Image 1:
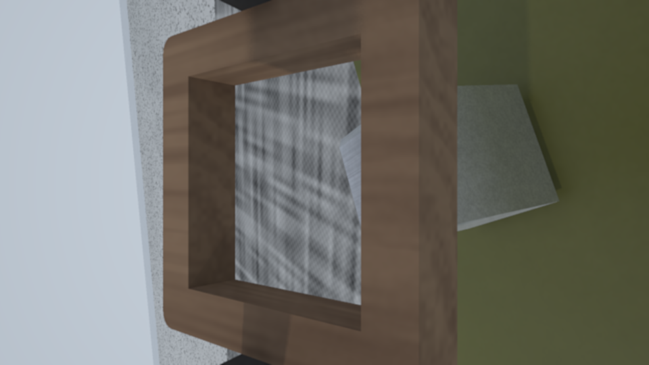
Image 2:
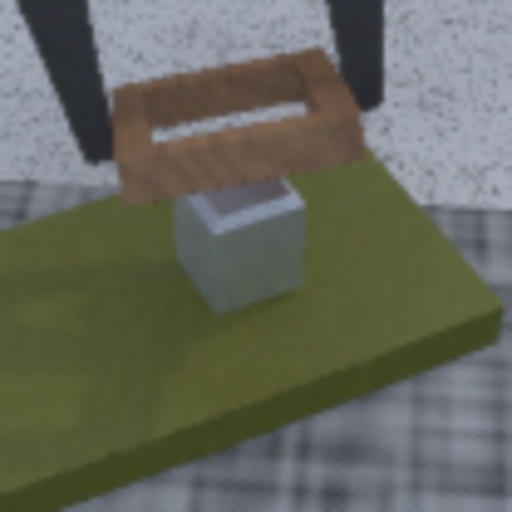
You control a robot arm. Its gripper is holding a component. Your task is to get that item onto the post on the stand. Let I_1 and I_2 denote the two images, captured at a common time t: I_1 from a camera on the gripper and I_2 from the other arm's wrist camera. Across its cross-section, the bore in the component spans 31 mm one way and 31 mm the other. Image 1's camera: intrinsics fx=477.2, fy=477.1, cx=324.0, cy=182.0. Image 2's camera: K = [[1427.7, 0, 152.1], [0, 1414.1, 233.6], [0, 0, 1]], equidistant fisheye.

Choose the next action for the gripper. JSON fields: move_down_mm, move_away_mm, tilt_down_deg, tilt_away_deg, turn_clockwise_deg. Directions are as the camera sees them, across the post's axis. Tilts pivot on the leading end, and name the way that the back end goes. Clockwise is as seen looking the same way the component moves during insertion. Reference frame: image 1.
{"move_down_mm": 0.7, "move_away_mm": -0.9, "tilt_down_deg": 5, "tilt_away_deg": 20, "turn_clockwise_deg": -18}
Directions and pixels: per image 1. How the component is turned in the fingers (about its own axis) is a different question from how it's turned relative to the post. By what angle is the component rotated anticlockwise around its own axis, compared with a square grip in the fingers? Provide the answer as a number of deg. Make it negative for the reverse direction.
0
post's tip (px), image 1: [377, 177]
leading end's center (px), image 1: [307, 182]
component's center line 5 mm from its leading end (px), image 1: [281, 182]
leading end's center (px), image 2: [234, 142]
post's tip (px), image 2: [238, 182]
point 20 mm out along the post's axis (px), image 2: [237, 103]
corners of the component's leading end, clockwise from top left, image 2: [118, 126], [329, 85], [370, 160], [124, 208]
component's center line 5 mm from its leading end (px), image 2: [230, 117]
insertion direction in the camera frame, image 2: [0.05, 0.73, 0.69]
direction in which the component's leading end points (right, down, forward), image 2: [0.19, 0.90, 0.40]
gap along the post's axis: 11 mm
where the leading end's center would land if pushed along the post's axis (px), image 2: [235, 186]
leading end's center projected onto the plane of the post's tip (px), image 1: [373, 173]
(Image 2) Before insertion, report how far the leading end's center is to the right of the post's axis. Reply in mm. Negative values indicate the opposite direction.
-1
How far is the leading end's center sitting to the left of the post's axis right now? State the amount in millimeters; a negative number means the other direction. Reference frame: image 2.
+1
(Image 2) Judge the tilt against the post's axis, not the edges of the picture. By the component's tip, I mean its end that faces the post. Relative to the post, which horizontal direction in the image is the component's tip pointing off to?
Right
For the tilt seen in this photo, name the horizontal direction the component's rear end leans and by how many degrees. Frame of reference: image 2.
Left, 9°
